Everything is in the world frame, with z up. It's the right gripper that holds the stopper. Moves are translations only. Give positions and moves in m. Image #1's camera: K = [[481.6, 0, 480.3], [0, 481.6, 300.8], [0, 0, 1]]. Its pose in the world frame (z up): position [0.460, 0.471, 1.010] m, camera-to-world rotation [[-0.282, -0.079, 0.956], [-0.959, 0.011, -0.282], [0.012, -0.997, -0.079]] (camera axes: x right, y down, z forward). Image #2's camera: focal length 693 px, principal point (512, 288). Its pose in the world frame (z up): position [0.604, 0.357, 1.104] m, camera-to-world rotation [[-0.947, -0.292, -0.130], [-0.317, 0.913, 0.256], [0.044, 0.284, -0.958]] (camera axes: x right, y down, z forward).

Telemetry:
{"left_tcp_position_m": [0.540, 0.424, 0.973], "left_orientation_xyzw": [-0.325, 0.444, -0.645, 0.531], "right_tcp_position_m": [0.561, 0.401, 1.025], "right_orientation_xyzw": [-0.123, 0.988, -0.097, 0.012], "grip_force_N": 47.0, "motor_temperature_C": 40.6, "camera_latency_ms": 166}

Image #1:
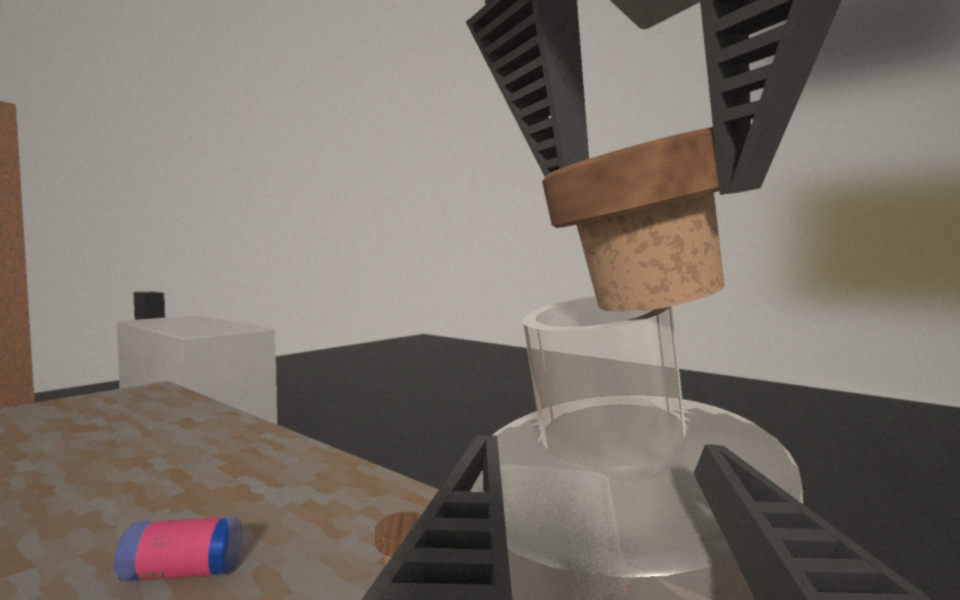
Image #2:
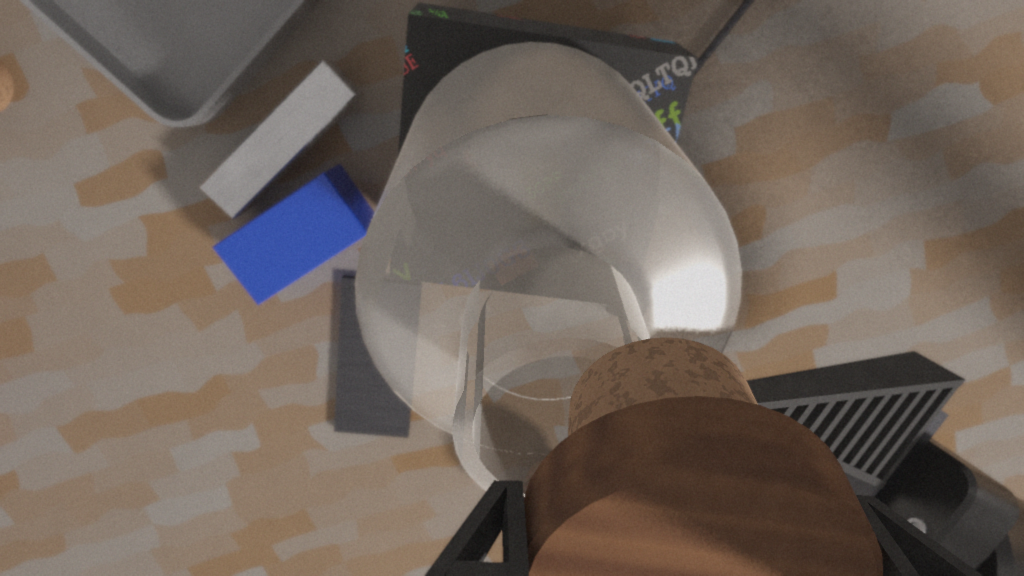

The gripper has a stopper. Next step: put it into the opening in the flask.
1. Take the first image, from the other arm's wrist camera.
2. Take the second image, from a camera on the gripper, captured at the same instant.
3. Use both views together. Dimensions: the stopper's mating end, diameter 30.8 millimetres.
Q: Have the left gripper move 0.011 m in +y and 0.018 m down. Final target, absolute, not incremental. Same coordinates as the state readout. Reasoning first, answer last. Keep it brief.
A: Now at [0.540, 0.424, 0.973]
Move by [0.000, 0.011, -0.018]
x: 0.540 + 0.000 = 0.540
y: 0.424 + 0.011 = 0.435
z: 0.973 - 0.018 = 0.955
Final answer: [0.540, 0.435, 0.955]

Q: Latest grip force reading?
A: 47.0 N
